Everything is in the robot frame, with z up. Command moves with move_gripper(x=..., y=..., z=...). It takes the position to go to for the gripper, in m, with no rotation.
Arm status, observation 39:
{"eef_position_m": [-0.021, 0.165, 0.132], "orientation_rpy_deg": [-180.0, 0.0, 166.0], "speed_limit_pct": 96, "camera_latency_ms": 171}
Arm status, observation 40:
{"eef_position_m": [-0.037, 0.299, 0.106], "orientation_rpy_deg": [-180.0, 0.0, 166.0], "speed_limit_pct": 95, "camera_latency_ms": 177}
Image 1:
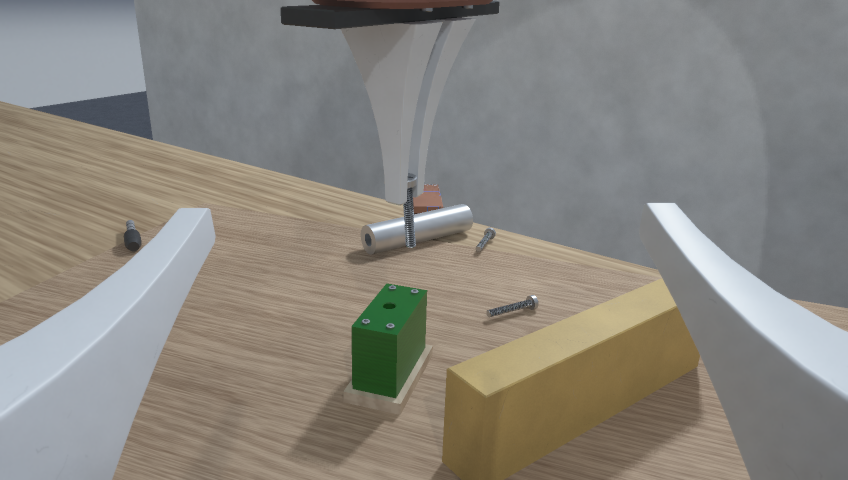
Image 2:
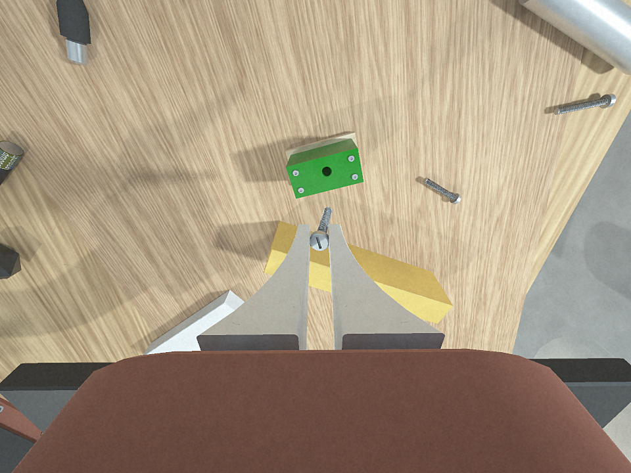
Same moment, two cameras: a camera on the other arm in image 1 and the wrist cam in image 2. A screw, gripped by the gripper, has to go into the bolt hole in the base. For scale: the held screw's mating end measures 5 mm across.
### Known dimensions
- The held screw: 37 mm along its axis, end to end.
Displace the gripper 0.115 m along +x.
move_gripper(x=0.078, y=0.299, z=0.106)
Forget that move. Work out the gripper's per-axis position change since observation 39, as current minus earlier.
[-0.016, 0.134, -0.026]
